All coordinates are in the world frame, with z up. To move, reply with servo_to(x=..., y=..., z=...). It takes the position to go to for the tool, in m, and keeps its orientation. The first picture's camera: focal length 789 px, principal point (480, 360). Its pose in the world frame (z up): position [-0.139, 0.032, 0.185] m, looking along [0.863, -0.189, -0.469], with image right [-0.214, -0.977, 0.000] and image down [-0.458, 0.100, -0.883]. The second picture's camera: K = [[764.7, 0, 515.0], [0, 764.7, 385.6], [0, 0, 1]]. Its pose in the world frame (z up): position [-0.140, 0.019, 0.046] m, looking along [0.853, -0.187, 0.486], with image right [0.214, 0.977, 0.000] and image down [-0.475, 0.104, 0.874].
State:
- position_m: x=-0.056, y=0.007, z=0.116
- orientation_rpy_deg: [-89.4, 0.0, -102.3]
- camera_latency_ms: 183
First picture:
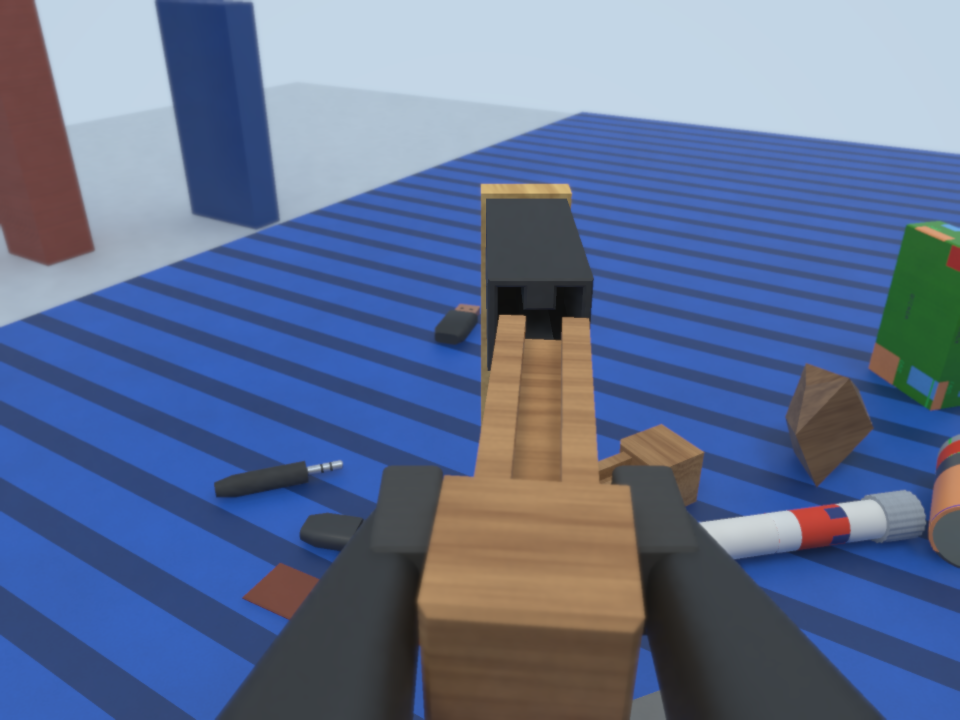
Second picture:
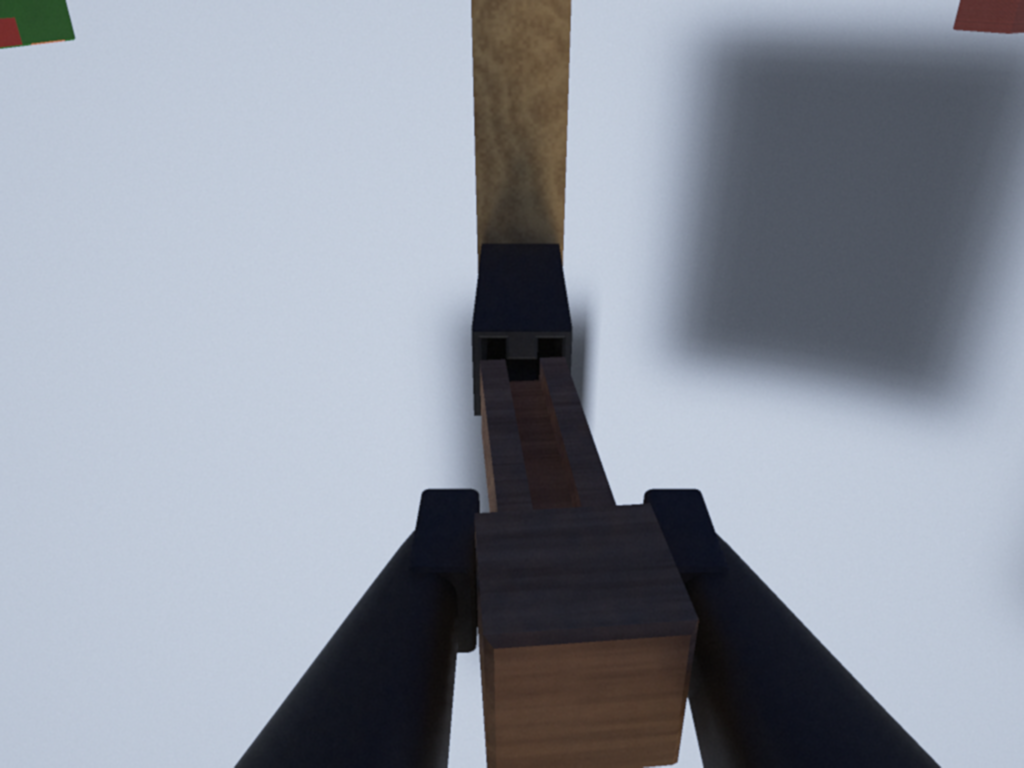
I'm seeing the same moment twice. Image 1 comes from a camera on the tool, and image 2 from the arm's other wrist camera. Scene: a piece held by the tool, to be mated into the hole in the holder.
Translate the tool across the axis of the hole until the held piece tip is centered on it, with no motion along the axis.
servo_to(x=-0.056, y=0.007, z=0.117)
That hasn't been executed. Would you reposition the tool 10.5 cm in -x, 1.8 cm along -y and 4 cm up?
servo_to(x=-0.161, y=-0.011, z=0.156)
